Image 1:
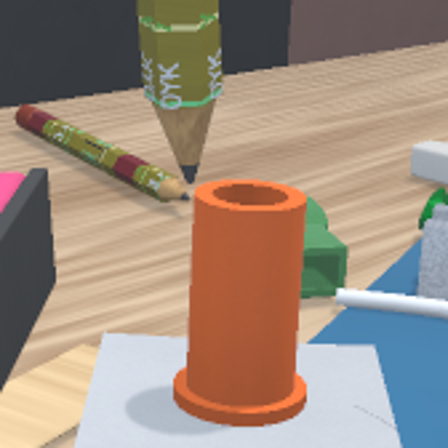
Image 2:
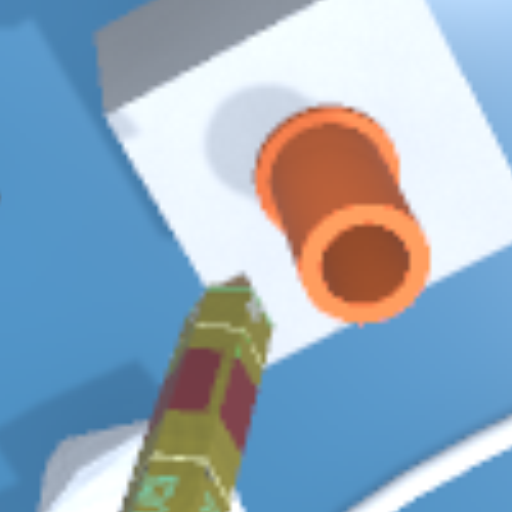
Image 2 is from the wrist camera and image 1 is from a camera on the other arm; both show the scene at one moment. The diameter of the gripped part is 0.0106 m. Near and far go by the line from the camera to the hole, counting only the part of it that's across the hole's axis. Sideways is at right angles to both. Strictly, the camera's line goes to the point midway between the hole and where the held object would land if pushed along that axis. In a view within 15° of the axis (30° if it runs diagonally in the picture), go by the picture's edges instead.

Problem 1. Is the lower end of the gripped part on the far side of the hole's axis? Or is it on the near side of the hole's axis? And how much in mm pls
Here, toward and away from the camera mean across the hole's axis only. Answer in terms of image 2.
near side, 6 mm
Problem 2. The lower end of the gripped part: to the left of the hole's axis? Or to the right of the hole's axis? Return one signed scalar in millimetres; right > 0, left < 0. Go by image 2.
-15
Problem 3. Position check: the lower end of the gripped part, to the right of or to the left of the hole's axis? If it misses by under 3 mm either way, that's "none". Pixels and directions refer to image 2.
left
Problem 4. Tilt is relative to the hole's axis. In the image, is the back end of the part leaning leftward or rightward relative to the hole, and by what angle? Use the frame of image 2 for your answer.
Leftward, 12°
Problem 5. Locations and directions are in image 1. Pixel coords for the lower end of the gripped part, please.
(190, 181)
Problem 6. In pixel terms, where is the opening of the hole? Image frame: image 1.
(250, 194)
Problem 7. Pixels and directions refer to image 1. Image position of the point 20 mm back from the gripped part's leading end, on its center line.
(180, 46)
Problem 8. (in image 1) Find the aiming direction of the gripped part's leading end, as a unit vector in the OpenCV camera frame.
[0.02, 0.95, 0.32]
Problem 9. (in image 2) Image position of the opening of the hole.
(365, 264)
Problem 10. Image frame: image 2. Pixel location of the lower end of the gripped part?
(242, 277)
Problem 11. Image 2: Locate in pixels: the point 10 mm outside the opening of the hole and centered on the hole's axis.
(378, 296)
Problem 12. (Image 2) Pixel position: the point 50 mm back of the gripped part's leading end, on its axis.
(184, 474)
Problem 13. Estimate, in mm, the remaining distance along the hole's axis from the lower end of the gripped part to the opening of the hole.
5 mm
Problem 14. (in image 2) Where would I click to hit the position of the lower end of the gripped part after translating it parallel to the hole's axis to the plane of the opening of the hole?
(237, 260)
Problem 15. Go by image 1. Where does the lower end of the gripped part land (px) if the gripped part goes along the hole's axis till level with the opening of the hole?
(188, 218)
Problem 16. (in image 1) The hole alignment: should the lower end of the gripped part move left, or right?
right
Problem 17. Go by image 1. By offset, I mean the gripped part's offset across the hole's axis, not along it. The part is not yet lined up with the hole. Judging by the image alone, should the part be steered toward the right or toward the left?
Toward the right
